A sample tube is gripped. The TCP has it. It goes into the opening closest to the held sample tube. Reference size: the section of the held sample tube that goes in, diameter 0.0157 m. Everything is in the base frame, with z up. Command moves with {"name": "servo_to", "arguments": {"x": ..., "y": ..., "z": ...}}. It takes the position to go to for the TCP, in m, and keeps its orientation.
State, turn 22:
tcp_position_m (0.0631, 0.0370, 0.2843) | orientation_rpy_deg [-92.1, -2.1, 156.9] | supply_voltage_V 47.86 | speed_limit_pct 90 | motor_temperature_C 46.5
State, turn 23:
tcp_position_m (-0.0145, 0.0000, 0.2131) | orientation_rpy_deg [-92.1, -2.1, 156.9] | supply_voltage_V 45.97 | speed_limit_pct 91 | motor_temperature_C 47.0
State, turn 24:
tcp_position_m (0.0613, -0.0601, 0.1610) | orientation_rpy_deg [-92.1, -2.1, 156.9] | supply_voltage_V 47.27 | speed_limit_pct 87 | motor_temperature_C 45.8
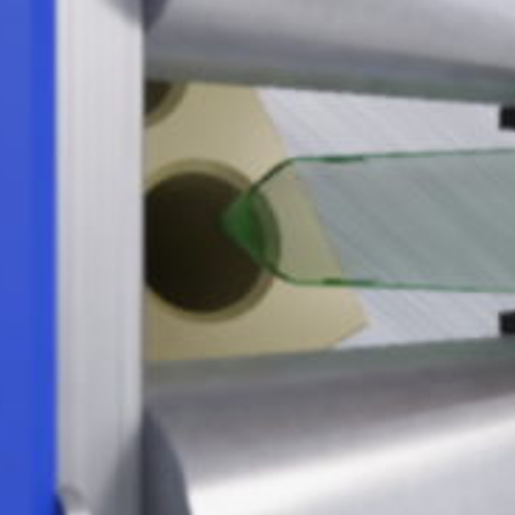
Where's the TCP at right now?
(0.0613, -0.0601, 0.1610)

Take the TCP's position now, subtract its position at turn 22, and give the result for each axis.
(-0.0018, -0.0971, -0.1233)
